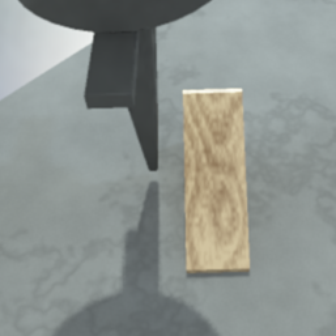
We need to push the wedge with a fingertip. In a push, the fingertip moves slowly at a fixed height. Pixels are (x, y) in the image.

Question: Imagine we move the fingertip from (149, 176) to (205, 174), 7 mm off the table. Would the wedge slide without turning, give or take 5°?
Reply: Yes
